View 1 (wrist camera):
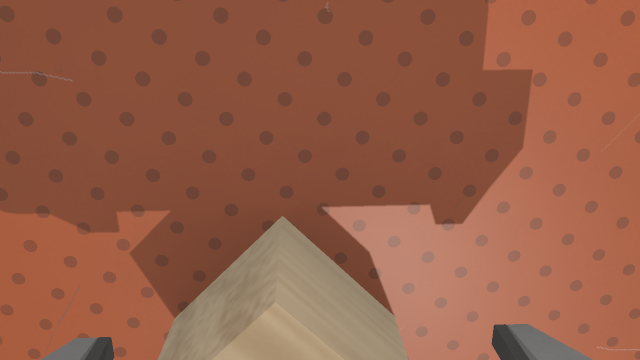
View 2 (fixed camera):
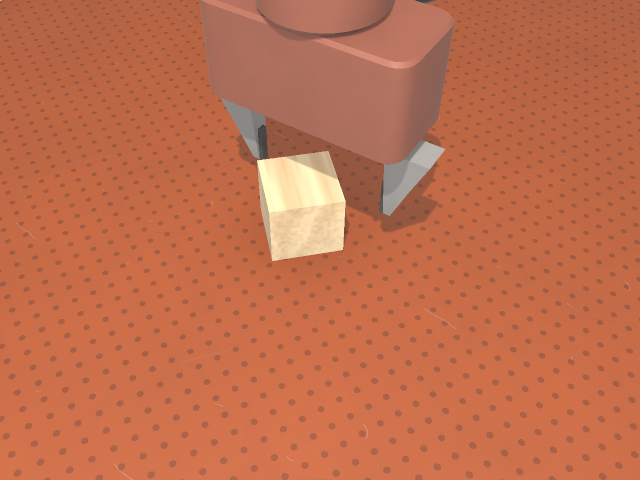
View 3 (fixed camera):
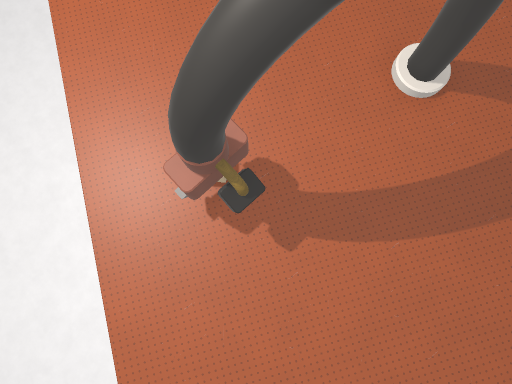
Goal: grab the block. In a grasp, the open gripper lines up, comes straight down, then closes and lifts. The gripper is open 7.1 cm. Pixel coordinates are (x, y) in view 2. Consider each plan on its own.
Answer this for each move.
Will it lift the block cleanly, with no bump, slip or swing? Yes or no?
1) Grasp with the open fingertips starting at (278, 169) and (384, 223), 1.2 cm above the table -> No
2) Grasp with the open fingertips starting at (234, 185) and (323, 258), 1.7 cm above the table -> No
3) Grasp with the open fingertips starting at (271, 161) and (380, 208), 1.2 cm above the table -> No
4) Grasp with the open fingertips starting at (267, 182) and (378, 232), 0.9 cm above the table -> No
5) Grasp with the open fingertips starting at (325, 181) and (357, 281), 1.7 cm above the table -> No
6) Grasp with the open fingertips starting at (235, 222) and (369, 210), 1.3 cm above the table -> Yes
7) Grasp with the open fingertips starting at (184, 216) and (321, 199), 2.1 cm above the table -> No
